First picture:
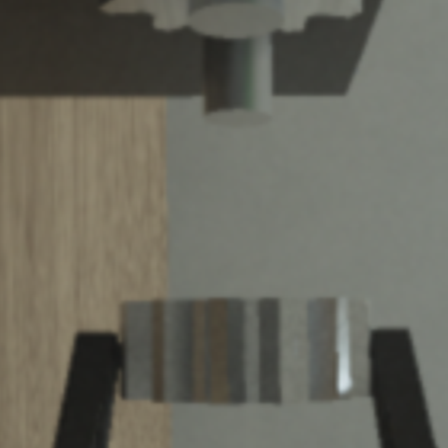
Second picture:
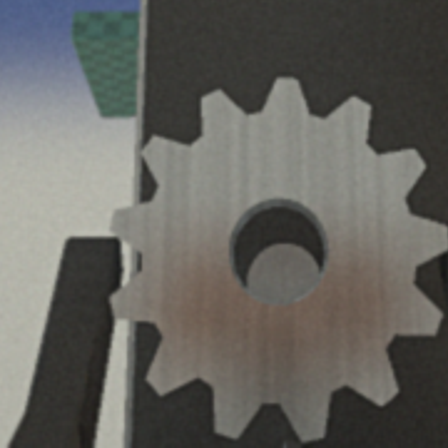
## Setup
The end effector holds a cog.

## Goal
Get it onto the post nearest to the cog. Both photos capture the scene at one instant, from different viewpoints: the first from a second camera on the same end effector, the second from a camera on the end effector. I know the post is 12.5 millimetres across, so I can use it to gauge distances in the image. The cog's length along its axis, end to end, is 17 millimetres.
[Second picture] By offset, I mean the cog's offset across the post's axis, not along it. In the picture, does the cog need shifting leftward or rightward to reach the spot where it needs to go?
It needs shifting rightward.
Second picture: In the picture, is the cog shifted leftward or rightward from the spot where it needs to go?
It's shifted leftward.
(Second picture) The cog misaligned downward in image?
No
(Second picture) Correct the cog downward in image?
Yes
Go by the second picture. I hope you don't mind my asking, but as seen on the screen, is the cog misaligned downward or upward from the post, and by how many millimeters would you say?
Upward, 3.7 mm
